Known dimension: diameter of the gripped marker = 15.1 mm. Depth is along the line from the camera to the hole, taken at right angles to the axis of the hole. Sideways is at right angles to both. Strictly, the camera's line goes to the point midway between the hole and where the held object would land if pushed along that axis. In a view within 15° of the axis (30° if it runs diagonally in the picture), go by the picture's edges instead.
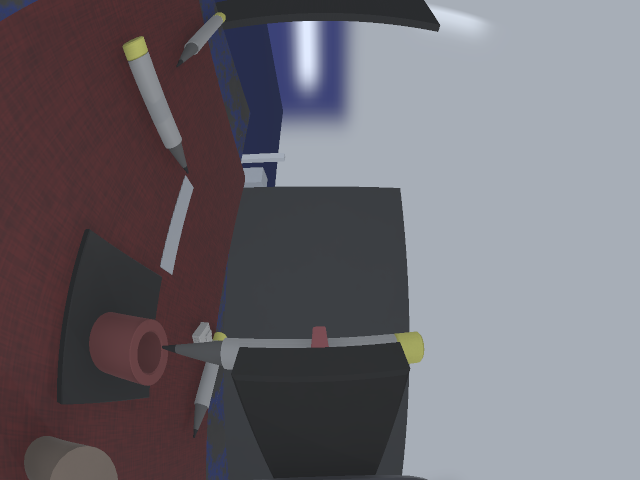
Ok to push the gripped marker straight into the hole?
No. Swing the gripped marker's rear end 3° down in the image, pivoting on its leading end. Move the gripped marker 4.2 mm down in the image and 4.6 mm away from the camera. Then push it straight in.
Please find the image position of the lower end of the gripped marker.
(162, 347)
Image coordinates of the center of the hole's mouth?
(151, 352)
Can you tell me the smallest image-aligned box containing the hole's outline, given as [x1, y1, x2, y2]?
[138, 331, 162, 373]
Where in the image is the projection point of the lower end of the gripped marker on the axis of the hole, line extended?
(166, 356)
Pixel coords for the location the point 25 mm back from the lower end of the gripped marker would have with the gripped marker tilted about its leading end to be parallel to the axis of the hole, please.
(205, 354)
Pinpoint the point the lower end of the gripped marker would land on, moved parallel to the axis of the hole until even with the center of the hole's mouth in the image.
(147, 344)
